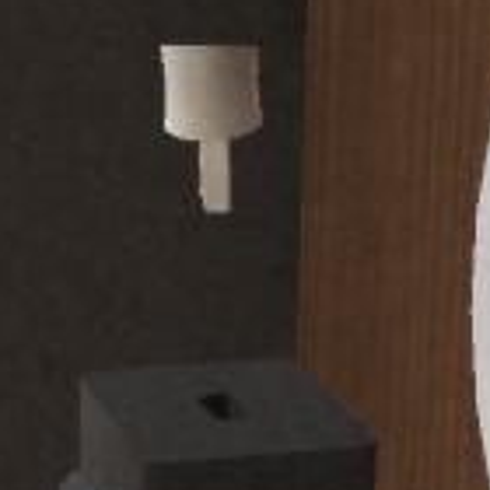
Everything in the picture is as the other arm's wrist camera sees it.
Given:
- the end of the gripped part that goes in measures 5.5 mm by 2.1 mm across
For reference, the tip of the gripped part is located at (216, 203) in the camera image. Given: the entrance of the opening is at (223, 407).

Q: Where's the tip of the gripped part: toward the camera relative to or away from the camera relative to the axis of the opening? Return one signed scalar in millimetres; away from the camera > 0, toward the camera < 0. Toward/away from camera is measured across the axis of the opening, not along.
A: 18.2
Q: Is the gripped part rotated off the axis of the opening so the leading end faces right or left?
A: Right
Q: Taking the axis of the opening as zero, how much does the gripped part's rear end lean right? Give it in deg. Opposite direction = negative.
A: -3.7
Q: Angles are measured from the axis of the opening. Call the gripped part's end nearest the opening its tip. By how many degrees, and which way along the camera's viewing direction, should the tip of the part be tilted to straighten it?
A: 4.0° toward the camera
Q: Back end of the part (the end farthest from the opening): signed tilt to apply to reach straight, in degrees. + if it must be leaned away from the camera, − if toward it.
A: 4.0°
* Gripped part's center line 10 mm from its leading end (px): (210, 69)
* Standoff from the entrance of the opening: 9.7 mm
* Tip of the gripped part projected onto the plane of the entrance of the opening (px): (213, 329)
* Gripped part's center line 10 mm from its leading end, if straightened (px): (220, 67)
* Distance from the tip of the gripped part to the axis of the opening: 18.2 mm
